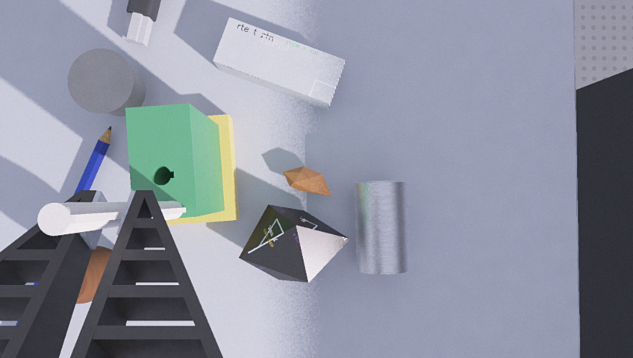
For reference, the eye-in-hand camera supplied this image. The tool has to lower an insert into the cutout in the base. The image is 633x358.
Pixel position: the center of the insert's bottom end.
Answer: (174, 209)
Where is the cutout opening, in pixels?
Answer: (161, 175)
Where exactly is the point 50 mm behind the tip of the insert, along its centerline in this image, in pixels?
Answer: (120, 214)
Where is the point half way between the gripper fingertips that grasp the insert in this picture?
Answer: (120, 198)
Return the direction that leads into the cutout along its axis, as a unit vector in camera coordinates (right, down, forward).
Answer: [-0.02, 0.03, 1.00]
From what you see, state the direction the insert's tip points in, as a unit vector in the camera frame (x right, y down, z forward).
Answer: [0.00, 0.04, 1.00]
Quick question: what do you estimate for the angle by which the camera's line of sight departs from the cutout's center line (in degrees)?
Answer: 18°
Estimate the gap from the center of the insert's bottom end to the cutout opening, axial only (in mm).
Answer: 0.2 mm
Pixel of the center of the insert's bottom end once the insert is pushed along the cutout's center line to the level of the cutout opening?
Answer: (174, 209)
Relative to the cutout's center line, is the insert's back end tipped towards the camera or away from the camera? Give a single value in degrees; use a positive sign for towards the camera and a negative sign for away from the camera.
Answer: -1
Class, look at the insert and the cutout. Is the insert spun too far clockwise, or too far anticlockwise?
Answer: clockwise
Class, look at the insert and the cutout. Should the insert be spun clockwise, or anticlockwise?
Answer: anticlockwise
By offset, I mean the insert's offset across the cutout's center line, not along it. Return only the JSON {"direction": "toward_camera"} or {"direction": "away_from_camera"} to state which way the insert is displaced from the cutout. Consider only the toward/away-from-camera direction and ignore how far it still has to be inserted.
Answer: {"direction": "toward_camera"}
